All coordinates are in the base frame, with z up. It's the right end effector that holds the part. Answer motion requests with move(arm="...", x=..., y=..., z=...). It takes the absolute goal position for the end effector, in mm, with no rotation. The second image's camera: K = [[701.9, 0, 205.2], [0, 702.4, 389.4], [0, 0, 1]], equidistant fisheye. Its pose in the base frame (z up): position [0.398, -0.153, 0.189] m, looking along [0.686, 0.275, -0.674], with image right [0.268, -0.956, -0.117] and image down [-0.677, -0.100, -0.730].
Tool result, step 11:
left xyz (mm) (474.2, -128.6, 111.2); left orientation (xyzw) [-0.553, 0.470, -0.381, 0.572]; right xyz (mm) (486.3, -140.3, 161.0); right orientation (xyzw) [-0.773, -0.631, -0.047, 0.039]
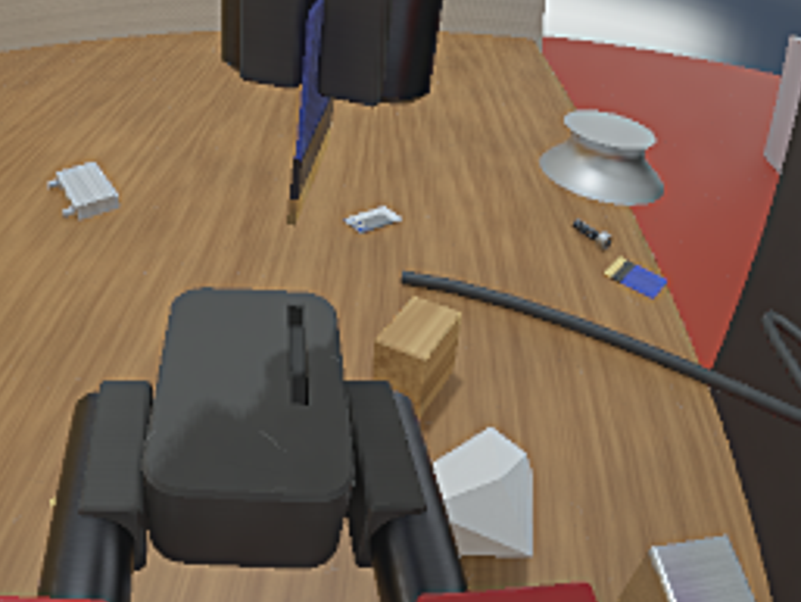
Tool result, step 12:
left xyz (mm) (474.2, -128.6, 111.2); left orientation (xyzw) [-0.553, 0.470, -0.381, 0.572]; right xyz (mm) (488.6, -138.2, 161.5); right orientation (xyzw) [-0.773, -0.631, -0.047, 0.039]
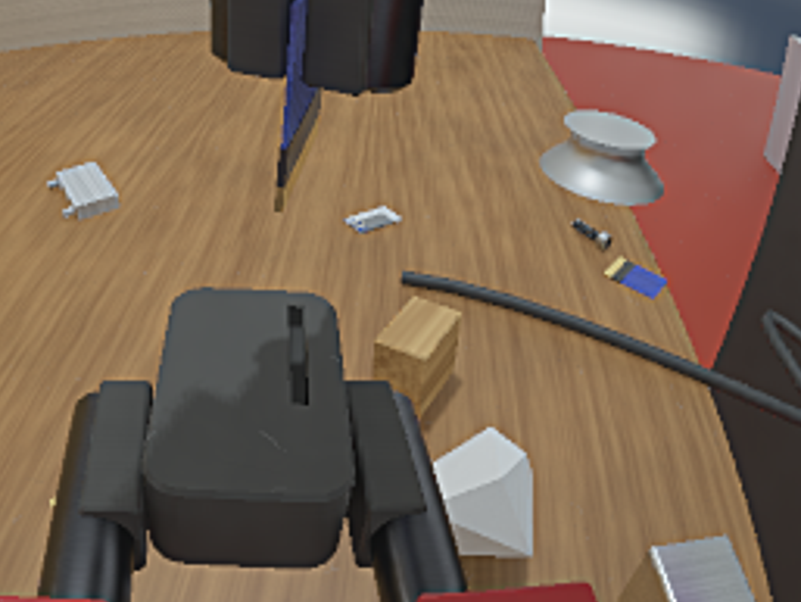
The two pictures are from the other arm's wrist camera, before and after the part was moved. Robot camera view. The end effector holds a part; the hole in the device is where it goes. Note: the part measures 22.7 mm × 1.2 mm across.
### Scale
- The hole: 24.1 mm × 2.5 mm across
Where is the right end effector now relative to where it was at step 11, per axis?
(2.3, 2.1, 0.5)

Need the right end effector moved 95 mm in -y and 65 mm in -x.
move(arm="right", x=423.6, y=-233.2, z=161.5)
